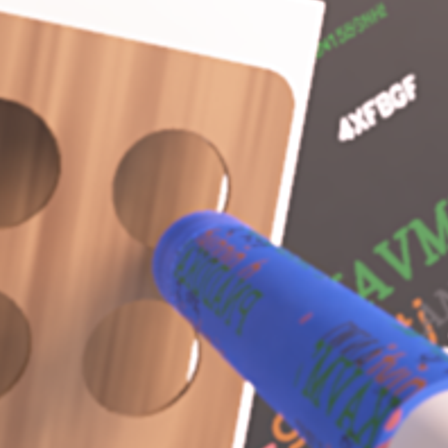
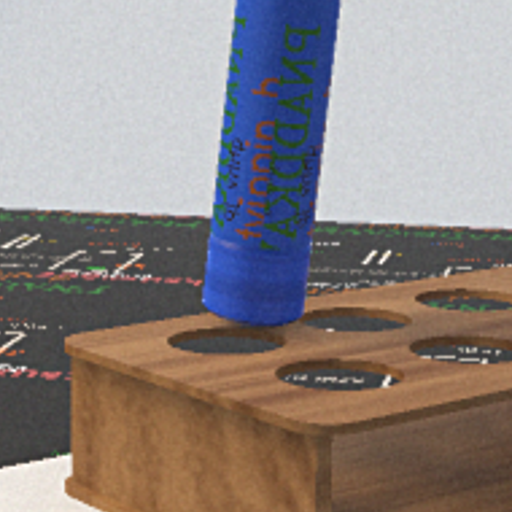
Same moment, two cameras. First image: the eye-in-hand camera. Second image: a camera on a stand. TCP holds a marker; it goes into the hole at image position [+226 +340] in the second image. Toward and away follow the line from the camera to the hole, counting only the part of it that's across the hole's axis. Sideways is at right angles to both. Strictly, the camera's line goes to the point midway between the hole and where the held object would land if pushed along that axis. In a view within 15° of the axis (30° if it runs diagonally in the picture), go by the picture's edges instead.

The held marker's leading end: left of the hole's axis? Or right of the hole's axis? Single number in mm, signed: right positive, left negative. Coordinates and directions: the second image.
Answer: 4.4
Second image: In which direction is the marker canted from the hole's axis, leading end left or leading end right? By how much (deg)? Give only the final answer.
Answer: 6.0 degrees left
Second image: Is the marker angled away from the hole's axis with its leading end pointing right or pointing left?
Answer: left
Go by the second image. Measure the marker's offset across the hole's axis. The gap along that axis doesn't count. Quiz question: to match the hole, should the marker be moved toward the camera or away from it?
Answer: Toward it
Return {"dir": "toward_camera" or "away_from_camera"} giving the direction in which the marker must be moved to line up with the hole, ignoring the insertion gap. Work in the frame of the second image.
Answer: {"dir": "toward_camera"}
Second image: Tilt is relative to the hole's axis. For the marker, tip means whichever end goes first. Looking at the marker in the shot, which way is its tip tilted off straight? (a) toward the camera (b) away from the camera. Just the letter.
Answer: b
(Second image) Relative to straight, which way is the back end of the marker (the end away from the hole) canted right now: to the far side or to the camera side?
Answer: Camera side
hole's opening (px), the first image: [172, 190]
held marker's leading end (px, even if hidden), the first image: [204, 262]
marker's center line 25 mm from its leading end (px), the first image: [246, 295]
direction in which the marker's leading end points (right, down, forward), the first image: [-0.43, -0.21, 0.88]
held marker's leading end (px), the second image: [252, 311]
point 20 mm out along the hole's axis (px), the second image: [227, 223]
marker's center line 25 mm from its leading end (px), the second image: [268, 172]
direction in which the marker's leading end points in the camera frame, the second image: [-0.11, 0.98, 0.16]
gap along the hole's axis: 2.4 mm
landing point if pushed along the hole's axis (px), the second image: [252, 325]
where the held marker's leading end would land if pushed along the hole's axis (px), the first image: [199, 259]
